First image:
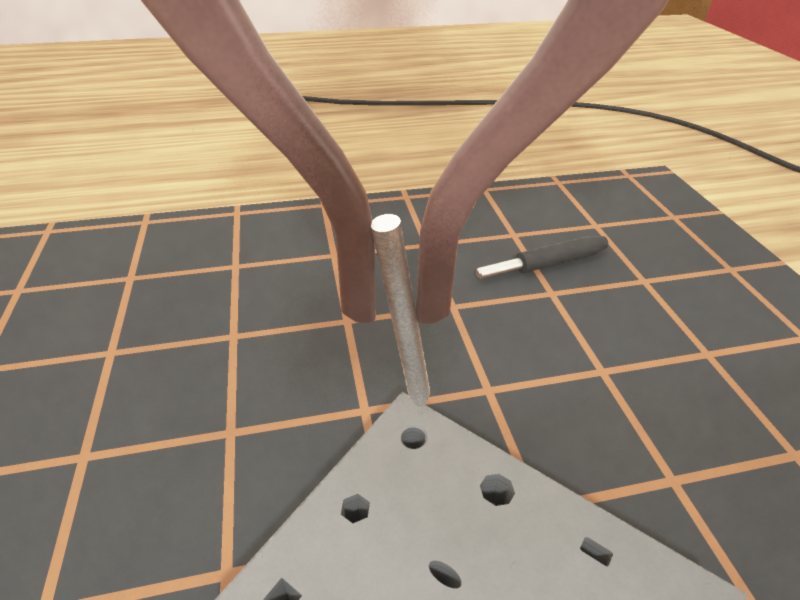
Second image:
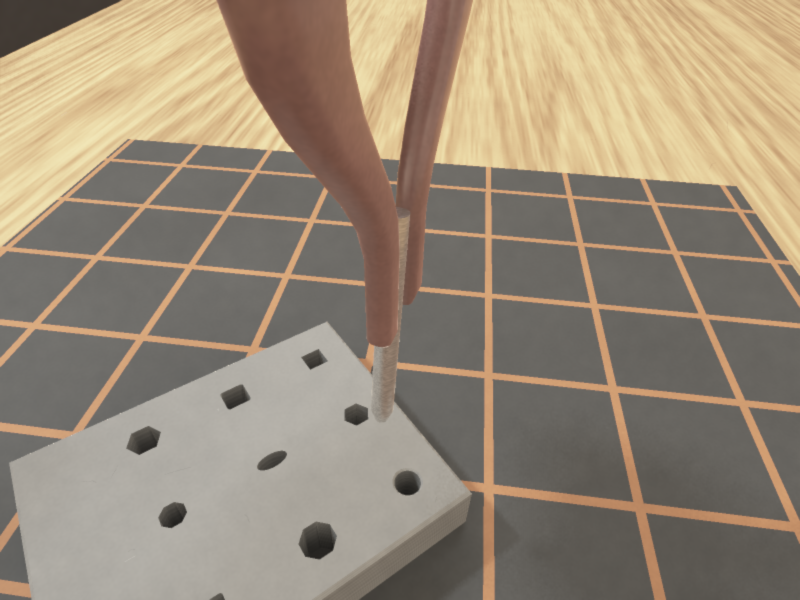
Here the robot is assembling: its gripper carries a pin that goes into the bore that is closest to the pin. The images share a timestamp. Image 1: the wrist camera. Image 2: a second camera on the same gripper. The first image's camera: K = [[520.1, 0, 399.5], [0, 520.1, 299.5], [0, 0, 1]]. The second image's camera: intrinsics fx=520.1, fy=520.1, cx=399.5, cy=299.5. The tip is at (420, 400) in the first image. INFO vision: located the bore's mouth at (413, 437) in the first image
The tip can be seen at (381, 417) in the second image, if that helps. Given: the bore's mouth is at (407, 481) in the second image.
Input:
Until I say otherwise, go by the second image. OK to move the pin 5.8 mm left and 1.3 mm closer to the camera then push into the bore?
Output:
Not yet. That move goes the wrong way. Tilt the pin's top 3 degrees left and 9 degrees closer to the camera, pivoting on its tip. Move the pin 5.8 mm right and 1.3 mm closer to the camera. Then push it straight in.
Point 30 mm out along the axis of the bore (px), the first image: (418, 351)
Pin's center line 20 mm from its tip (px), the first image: (407, 332)
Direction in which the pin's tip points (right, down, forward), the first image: [0.15, 0.73, 0.67]
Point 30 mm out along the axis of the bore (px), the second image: (412, 398)
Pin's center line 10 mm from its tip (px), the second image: (384, 379)
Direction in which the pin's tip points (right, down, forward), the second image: [-0.07, 0.84, 0.54]
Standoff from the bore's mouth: 21.9 mm
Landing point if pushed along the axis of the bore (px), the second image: (381, 475)
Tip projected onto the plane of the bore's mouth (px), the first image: (416, 459)
